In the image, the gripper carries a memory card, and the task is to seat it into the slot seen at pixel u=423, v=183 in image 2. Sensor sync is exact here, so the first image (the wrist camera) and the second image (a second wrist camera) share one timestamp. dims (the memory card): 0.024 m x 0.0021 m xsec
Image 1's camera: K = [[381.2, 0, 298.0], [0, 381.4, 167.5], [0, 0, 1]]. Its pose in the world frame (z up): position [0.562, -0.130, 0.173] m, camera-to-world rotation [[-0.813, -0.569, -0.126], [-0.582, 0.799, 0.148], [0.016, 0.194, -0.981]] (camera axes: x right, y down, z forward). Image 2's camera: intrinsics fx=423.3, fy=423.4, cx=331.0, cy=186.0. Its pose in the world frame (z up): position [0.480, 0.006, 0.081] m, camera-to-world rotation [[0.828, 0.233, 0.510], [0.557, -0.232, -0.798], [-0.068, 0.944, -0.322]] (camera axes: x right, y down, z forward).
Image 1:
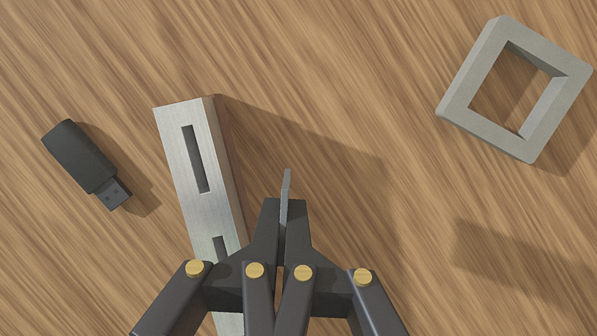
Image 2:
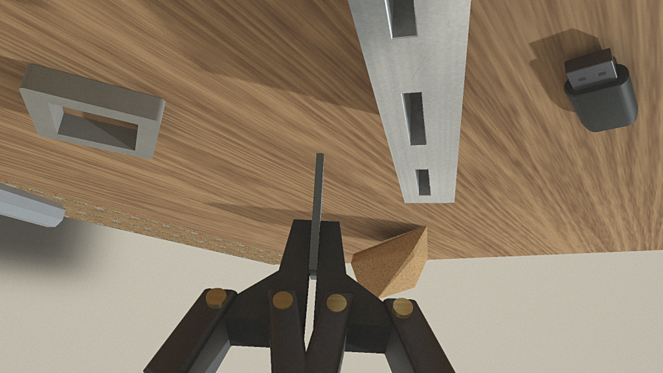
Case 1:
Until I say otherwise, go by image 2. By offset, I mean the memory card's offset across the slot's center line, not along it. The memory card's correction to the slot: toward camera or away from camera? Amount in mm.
Away from camera, 16.6 mm.

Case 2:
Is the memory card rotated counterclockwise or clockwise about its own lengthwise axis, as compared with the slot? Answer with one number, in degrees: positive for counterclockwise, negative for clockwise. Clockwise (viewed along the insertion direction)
-15.6

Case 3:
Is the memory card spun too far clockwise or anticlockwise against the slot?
clockwise

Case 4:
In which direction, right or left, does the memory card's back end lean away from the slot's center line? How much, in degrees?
Right, 0.9 degrees
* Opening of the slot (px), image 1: (196, 160)
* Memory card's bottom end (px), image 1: (286, 199)
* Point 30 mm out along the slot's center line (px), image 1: (171, 177)
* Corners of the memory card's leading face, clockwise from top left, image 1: (285, 168), (290, 168), (287, 230), (281, 229)
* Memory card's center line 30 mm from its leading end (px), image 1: (283, 226)
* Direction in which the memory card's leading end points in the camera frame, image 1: [0.00, -0.19, 0.98]
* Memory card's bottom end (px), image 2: (320, 168)
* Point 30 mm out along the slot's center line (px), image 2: (423, 274)
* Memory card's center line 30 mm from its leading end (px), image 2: (313, 268)
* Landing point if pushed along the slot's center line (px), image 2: (320, 161)
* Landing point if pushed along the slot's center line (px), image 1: (286, 198)
